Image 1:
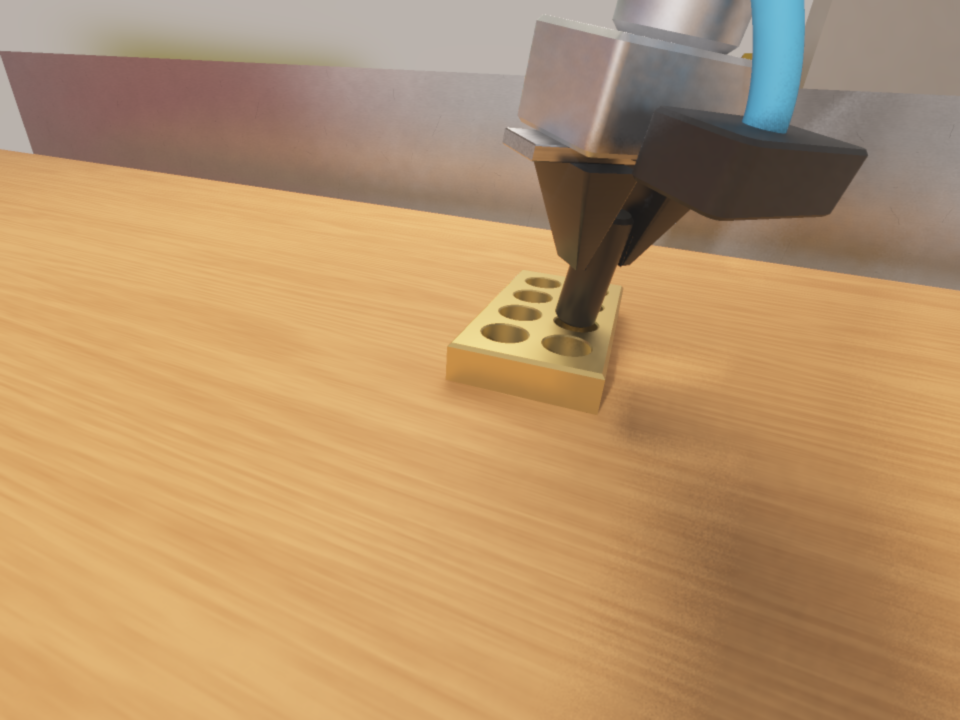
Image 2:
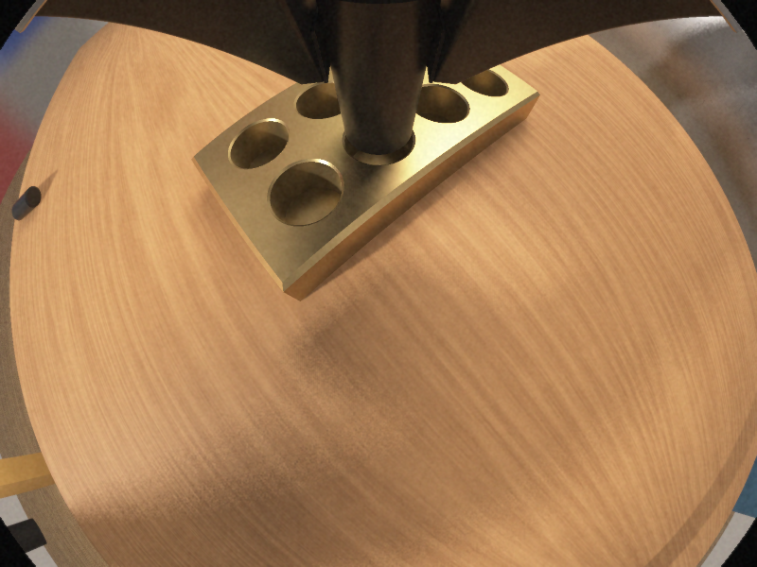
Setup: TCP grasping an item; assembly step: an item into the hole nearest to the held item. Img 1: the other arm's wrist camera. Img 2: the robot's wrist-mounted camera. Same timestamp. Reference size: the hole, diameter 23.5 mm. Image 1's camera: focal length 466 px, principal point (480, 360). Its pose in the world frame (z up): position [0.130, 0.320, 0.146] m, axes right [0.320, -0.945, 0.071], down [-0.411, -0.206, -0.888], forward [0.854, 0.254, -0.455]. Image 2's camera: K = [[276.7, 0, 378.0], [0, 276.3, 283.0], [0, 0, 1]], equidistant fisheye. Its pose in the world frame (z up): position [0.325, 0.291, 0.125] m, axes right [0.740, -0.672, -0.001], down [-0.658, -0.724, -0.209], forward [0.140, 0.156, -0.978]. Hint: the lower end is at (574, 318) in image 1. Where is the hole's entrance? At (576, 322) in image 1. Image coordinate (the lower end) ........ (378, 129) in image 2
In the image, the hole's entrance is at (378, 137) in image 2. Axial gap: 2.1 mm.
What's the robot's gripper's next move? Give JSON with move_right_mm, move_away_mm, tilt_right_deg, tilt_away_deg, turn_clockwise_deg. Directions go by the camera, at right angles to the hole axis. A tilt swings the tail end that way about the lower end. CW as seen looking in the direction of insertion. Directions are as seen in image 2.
{"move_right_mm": 0.1, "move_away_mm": -2.0, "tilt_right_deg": 0, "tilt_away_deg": 12, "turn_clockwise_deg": 0}
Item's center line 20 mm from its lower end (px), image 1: (585, 285)
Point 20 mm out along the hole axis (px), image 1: (582, 287)
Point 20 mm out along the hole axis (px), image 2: (378, 92)
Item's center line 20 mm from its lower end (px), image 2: (378, 93)
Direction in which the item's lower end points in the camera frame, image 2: [0.00, 0.00, 1.00]
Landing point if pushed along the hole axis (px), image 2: (378, 133)
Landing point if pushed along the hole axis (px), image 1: (573, 321)
